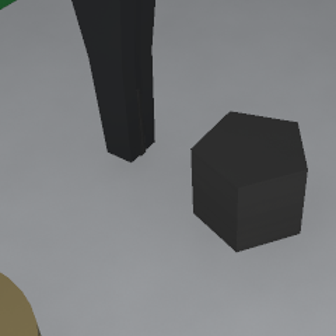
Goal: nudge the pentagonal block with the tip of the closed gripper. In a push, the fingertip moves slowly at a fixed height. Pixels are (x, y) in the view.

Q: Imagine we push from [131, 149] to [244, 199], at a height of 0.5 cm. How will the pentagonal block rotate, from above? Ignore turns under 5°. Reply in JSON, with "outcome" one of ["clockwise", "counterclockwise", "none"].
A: {"outcome": "none"}

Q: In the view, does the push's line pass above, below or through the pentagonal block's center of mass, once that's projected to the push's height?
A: Through it

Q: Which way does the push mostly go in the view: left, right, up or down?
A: right
